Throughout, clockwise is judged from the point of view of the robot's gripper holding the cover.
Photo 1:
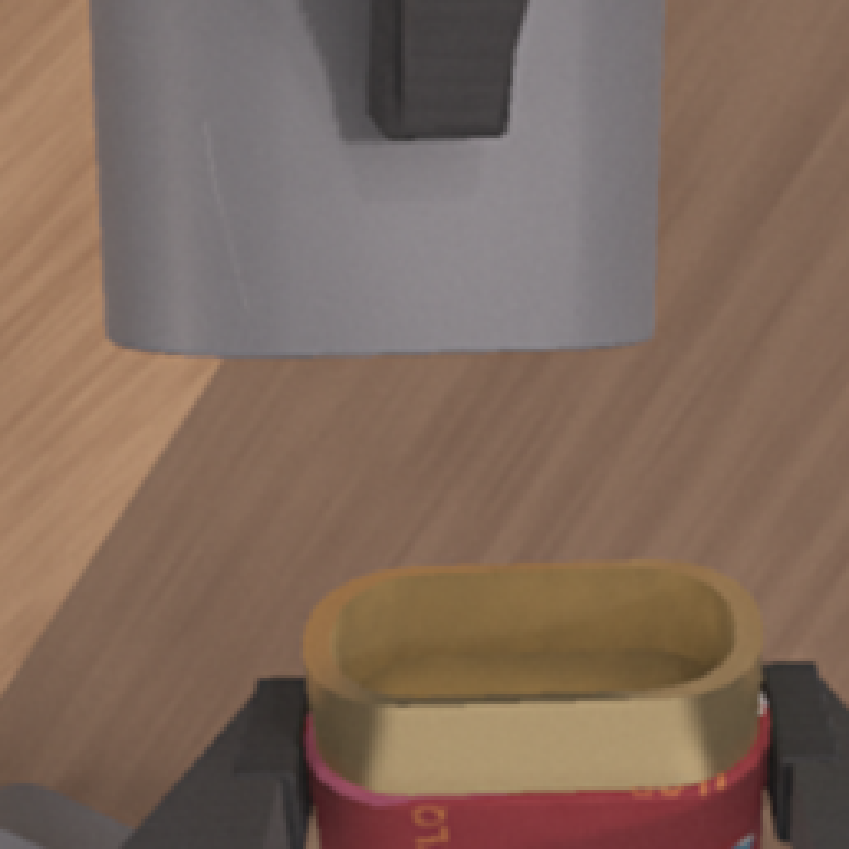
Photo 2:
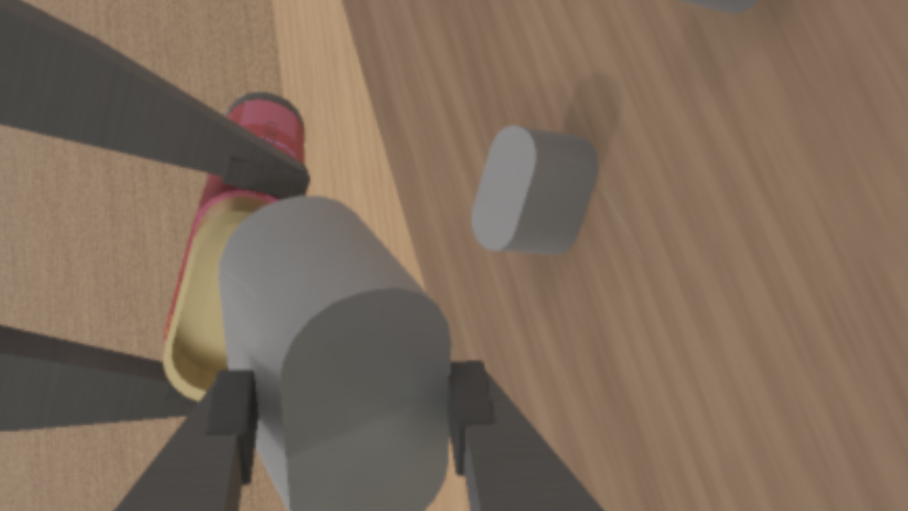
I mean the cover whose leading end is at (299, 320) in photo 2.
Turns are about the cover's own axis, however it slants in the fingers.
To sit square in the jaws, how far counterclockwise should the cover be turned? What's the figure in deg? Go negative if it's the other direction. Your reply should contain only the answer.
1
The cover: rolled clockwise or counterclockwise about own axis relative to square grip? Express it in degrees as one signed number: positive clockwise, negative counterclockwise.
1
